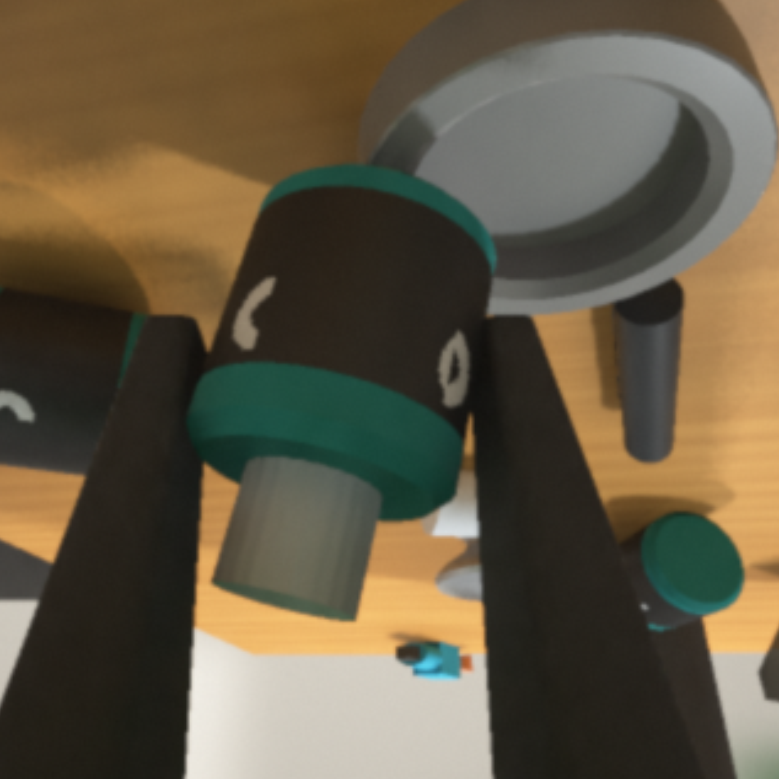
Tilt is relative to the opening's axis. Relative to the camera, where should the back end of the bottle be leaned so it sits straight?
Toward the camera
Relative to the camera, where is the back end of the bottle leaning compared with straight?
Away from the camera
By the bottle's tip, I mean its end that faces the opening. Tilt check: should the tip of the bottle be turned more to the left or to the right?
left
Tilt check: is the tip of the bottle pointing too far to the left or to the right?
right
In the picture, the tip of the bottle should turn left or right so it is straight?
left
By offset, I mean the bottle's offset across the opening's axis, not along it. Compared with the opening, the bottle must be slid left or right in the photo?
Right
